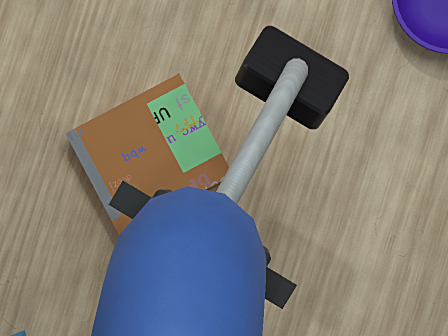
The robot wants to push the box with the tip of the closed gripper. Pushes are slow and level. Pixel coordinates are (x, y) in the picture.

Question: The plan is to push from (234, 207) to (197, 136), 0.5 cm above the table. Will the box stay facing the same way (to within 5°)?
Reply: No.
